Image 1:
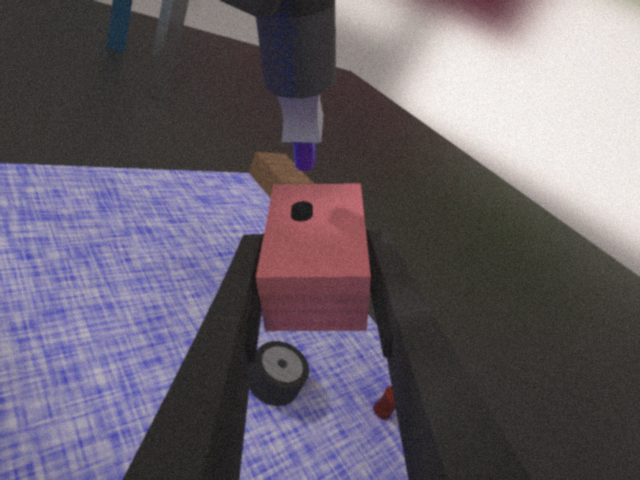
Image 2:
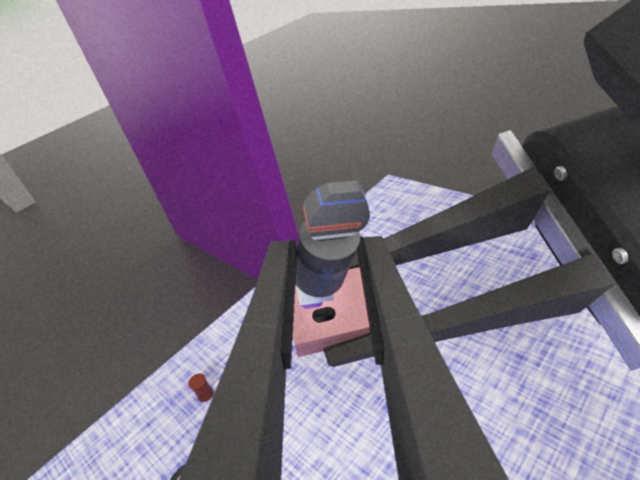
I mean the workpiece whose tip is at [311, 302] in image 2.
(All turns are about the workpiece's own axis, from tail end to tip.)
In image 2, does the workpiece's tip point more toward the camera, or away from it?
Away
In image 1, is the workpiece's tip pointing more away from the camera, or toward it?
Away
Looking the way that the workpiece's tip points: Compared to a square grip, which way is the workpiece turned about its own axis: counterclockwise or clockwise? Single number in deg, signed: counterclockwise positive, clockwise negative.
10
